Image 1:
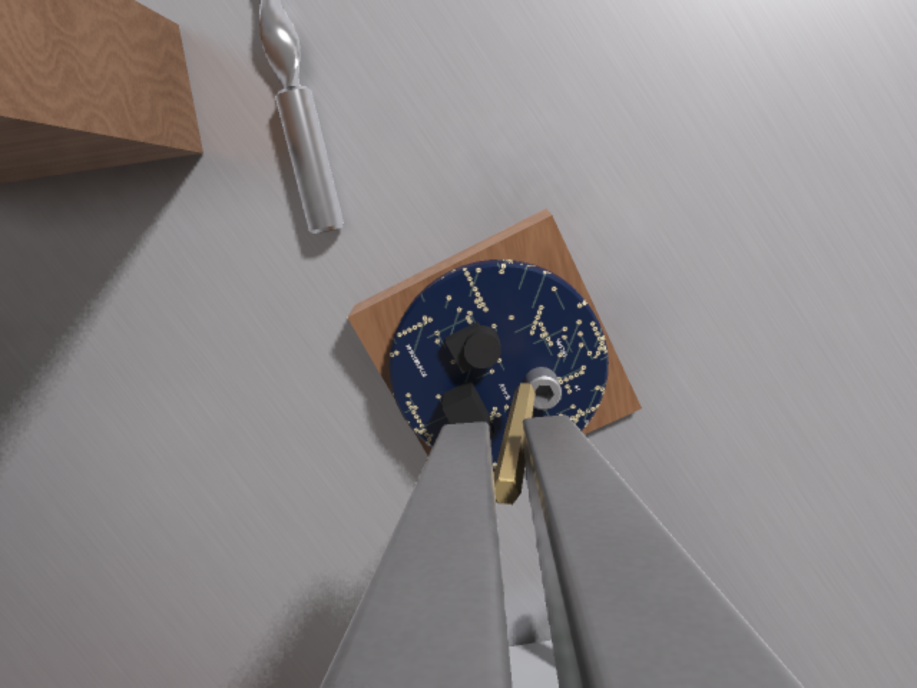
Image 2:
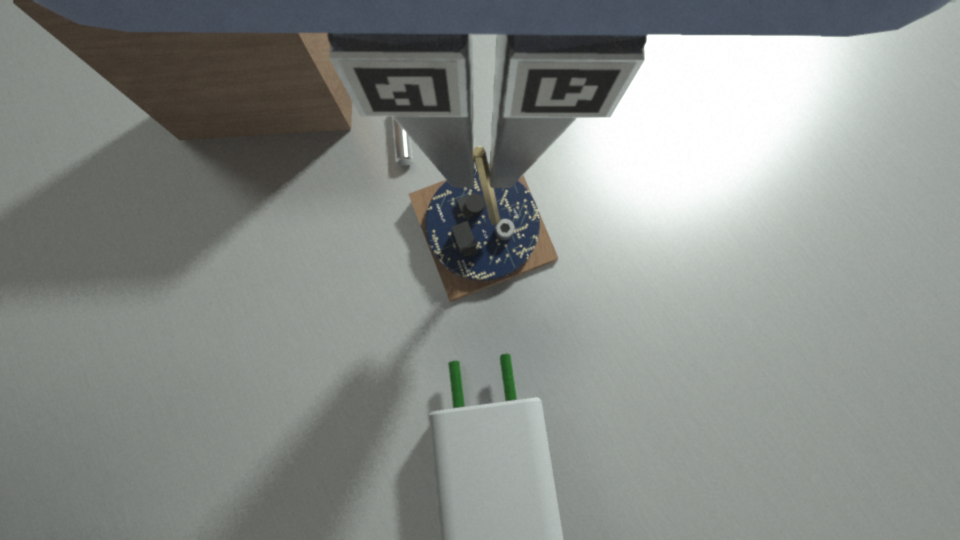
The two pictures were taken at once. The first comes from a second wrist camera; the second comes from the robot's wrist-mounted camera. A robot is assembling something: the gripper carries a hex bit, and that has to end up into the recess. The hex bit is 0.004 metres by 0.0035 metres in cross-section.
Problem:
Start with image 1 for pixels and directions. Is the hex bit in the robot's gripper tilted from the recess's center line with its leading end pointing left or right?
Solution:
Right
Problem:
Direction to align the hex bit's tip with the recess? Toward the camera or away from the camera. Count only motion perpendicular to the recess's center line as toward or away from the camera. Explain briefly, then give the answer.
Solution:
Image 1: leading end at [525, 391], recess at [543, 393]
Image 2: leading end at [495, 220], recess at [505, 227]
Let g be the gap along the axis, d the offset away from image 1's camera, and s the offset to the right in image 1
s ≈ -3.5 mm
In image 1 it looks -1.4 mm out along the axis: 0.4 g + 0.92 d + 0.03 s = -1.4
In image 2 it looks 1.7 mm out along the axis: 0.23 g - 0.89 d + 0.39 s = 1.7
Solving: g = 2.9 mm, d = -2.7 mm
Answer: Away
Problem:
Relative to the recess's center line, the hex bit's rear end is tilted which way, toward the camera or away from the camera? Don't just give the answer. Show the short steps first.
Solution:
Leading end at [525, 391]
50 mm back along its center line: [506, 487]
If it were straight, that would be at [557, 535]
The difference has a component of 54.6 px toward the camera
At about 6.68 px/mm, that's 54.6 / 6.68 = 8.2 mm
Its rear end leans asin(8.2 / 50) = 9° that way, so its leading end points away from the camera
Answer: Toward
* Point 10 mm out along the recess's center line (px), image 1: [549, 414]
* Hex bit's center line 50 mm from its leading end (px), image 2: [479, 154]
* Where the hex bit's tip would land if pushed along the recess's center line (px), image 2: [494, 222]
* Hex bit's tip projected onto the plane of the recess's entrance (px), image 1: [523, 386]
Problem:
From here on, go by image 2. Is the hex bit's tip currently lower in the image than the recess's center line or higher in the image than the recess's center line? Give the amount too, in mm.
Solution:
Higher, 2.1 mm
